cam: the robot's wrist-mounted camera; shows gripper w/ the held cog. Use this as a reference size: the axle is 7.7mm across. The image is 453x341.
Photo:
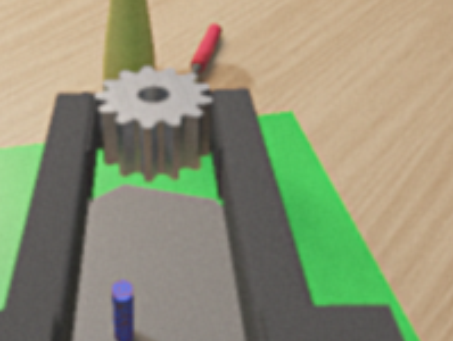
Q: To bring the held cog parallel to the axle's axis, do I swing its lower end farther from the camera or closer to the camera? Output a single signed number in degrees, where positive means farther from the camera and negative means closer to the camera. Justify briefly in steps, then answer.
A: Lower end at (154, 147)
10 mm back along its center line: (154, 117)
If it were straight, that would be at (155, 121)
The difference has a component of 4.5 px farther from the camera
At about 2.54 px/mm, that's 4.5 / 2.54 = 1.8 mm
Its upper end leans asin(1.8 / 10) = 10° that way, so its lower end points closer to the camera
=> 10

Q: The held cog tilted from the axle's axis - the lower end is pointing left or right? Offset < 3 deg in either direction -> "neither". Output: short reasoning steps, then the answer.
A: Lower end at (154, 147)
10 mm back along its center line: (154, 117)
If it were straight, that would be at (155, 121)
The difference has a component of 0.9 px left
At about 3.64 px/mm, that's 0.9 / 3.64 = 0.2 mm
Its upper end leans asin(0.2 / 10) = 1° that way, so its lower end points right
=> neither

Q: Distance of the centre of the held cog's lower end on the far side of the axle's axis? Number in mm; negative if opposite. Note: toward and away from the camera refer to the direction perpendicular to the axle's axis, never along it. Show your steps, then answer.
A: Lower end at (154, 147), axle at (122, 289)
Gap along the axis ≈ 67.9 mm
Pushed straight on, it lands at (152, 283)
Its miss has a component of 6.5 px farther from the camera
Scale that way ≈ 2.63 px/mm
Offset = 6.5 / 2.63 = 2.5 mm
=> 2.5

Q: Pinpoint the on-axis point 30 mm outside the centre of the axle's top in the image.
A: (120, 236)

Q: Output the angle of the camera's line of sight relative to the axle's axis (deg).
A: 31

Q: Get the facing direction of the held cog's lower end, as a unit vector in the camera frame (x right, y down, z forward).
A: [0.03, 0.89, 0.45]
